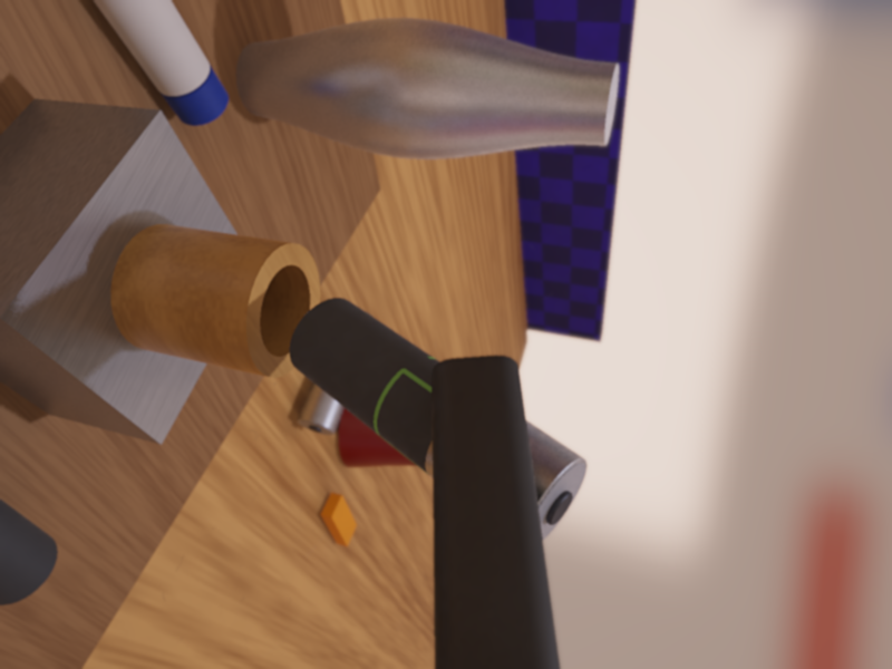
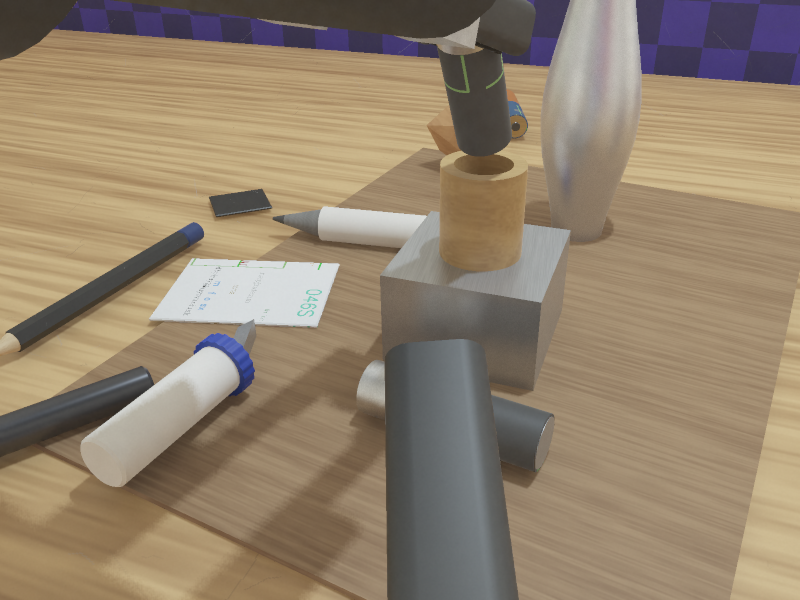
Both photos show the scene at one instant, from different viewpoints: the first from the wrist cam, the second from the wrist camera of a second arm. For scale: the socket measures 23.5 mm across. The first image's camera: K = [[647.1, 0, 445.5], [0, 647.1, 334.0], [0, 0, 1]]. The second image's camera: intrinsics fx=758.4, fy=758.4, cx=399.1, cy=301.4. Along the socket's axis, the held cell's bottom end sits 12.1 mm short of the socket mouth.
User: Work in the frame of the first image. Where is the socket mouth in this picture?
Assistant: (286,311)
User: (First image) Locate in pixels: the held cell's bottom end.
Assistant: (323,335)
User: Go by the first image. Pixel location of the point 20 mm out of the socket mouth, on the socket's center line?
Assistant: (358,324)
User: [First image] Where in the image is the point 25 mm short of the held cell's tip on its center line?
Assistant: (394,386)
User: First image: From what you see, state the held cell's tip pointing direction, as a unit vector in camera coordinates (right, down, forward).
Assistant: [-0.73, -0.46, 0.50]
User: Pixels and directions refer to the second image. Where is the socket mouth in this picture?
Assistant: (483,163)
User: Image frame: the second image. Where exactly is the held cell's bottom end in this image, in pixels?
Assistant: (484,137)
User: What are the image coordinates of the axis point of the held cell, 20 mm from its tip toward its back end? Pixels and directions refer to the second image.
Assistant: (477,95)
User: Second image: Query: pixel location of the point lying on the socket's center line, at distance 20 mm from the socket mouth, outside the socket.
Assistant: (486,113)
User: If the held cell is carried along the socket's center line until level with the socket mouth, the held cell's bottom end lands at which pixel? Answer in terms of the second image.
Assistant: (483,168)
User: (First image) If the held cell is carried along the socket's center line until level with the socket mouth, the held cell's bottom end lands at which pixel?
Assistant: (280,327)
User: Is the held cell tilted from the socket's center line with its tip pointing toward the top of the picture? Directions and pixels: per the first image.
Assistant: yes
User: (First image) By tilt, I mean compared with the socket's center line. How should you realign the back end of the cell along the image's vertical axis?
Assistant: Tilt it up
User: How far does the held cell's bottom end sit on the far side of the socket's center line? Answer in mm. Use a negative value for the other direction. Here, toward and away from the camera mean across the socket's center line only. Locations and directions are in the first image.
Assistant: -1.4
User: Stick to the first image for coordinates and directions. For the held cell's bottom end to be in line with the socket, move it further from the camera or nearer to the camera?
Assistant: further
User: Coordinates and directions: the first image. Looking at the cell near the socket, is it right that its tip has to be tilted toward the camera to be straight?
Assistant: Yes
